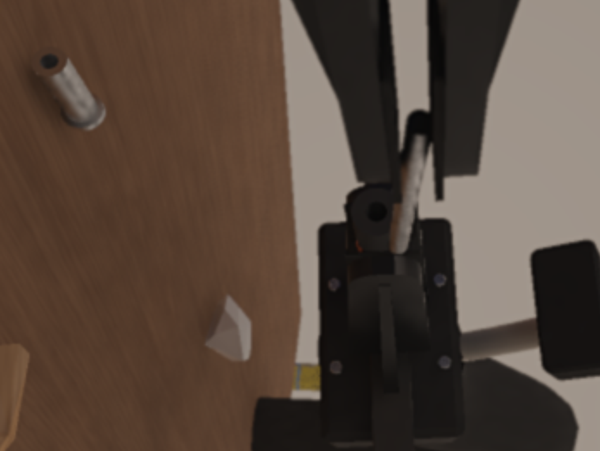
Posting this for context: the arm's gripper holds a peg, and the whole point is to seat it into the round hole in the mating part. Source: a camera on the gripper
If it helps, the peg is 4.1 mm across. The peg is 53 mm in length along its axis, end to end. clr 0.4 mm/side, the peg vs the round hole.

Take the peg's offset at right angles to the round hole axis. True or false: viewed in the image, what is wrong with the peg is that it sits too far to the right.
True
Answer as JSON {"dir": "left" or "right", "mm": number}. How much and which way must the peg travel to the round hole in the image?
{"dir": "left", "mm": 4}
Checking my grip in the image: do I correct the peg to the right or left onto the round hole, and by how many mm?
Left, 4 mm
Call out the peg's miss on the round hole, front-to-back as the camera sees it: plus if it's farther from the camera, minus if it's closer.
-11 mm
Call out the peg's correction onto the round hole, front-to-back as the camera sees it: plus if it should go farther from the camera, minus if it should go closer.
+11 mm
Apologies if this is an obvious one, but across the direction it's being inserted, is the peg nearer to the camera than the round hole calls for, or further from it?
nearer
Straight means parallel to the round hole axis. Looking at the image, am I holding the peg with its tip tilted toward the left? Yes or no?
Yes
